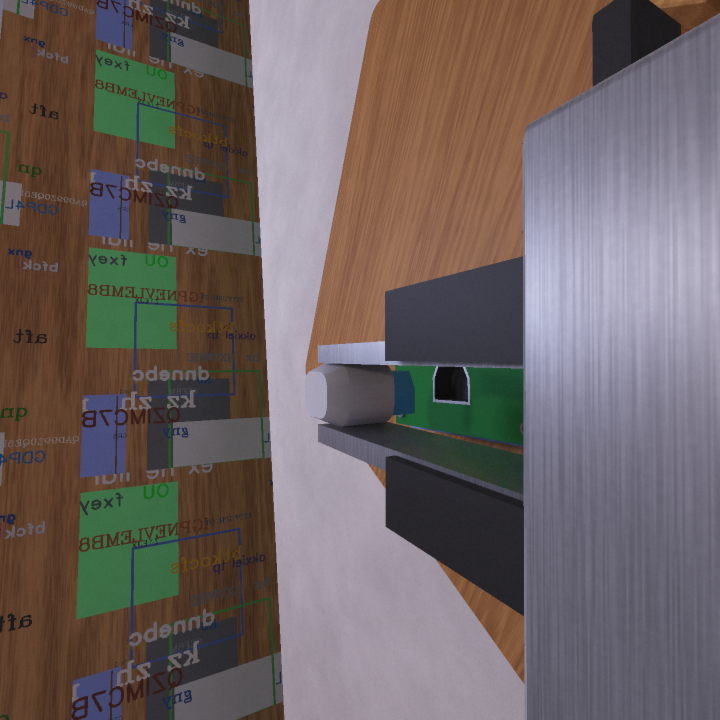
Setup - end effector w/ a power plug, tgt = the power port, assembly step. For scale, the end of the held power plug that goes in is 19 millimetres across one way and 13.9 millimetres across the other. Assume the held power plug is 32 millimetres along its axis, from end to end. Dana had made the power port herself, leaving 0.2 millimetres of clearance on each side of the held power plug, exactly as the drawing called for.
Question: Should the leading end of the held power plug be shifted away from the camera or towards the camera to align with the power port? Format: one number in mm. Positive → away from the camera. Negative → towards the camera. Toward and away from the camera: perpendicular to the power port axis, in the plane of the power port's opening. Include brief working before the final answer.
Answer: Tip at (398, 390), power port at (450, 382)
Gap along the axis ≈ 29.1 mm
Pushed straight in, it lands at (461, 388)
Its miss has a component of 10.9 px towards the camera
Scale that way ≈ 1.76 px/mm
Offset = 10.9 / 1.76 = 6.2 mm
Answer: 6.2

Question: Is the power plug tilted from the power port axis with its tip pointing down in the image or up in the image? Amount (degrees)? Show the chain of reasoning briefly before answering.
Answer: Tip at (398, 390)
30 mm back along its center line: (320, 394)
If it were straight, that would be at (319, 393)
The difference has a component of 1.1 px down in the image
At about 3.18 px/mm, that's 1.1 / 3.18 = 0.3 mm
Its back end leans asin(0.3 / 30) = 1° that way, so its tip points up in the image
Answer: up, 1°

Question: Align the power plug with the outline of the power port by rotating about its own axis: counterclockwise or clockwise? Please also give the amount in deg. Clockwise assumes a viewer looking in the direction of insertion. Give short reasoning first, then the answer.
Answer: Across its tip, its midline runs from (398, 370) to (398, 410)
Matched to the power port, that would run from (397, 370) to (398, 410)
So it's rolled about 2° clockwise
Answer: counterclockwise, 2°
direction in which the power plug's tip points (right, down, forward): [0.87, 0.00, 0.49]
